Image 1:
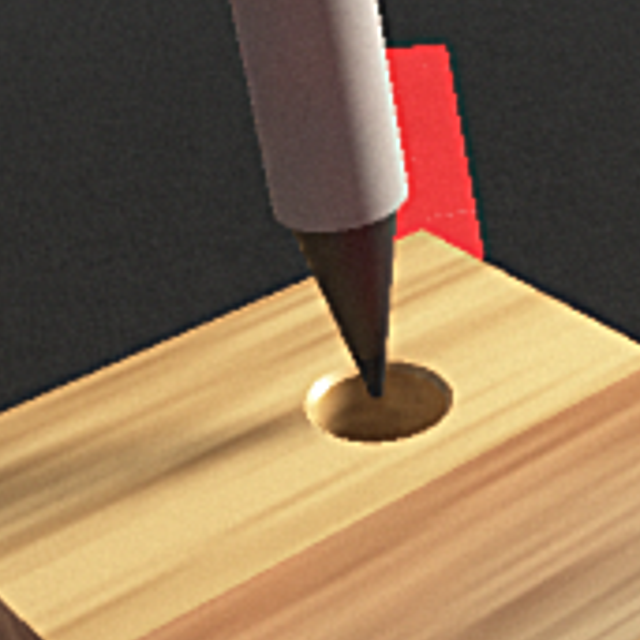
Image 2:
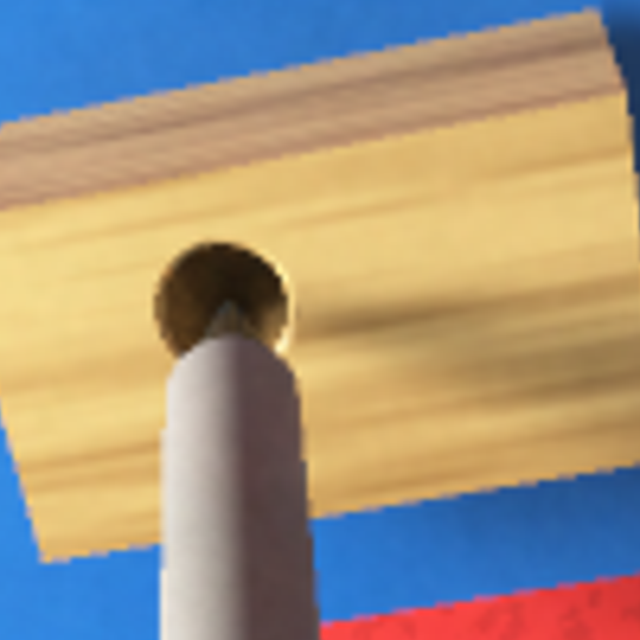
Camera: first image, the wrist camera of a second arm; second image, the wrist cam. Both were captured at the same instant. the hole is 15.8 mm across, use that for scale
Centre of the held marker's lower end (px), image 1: (377, 395)
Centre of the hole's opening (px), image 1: (379, 400)
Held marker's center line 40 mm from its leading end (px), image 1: (319, 86)
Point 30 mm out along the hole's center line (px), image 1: (364, 176)
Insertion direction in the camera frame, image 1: [0.02, 0.87, 0.49]
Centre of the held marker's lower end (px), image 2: (229, 307)
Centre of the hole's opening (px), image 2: (225, 309)
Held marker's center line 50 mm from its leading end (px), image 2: (236, 500)
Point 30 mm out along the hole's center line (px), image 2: (207, 400)
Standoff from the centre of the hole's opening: 1.5 mm
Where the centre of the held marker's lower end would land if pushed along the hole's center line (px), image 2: (230, 303)
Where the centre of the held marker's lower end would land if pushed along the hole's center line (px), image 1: (377, 405)
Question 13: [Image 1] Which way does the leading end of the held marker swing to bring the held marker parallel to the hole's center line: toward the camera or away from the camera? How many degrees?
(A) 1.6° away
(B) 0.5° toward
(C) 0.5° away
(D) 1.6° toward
A
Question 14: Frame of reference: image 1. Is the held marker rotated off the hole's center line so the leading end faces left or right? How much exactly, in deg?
Right, 5.6°
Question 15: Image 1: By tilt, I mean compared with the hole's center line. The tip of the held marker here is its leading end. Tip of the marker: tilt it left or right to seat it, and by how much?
Left by 5.6°
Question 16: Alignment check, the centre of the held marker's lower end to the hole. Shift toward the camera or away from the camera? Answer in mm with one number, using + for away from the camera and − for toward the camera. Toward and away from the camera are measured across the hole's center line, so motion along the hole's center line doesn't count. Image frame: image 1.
1.1
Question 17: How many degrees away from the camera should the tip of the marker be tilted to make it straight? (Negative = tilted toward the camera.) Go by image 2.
2.9°
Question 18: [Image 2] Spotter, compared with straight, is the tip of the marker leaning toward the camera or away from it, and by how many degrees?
Toward the camera, 2.9°
